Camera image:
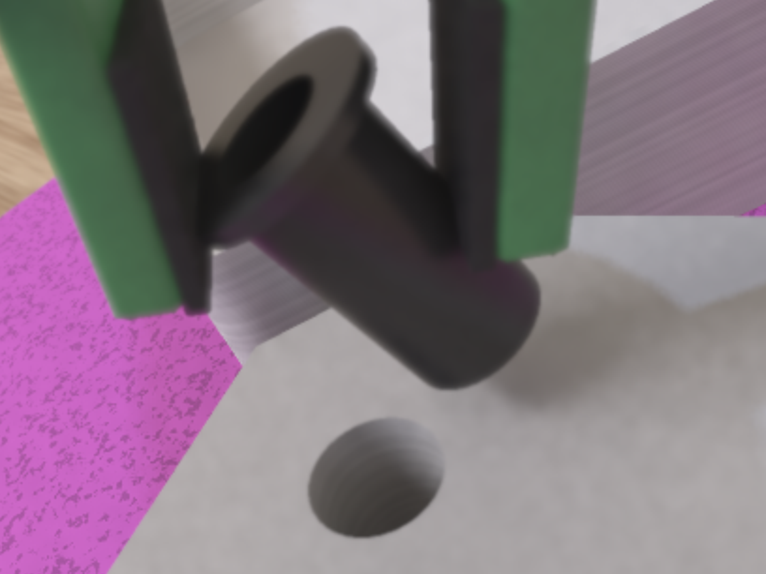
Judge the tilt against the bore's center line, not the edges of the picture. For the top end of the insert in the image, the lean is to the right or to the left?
left
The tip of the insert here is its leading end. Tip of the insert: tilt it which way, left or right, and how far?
20° to the left
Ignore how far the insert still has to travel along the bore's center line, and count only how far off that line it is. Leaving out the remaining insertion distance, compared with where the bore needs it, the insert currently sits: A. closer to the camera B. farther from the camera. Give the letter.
B
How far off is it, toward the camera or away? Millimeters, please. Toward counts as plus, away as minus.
-4.9 mm
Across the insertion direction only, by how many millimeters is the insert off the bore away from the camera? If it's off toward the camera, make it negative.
+4.9 mm
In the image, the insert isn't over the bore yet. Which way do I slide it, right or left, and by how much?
Left, 16.8 mm
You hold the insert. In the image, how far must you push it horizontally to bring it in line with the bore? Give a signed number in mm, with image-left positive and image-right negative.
+16.8 mm
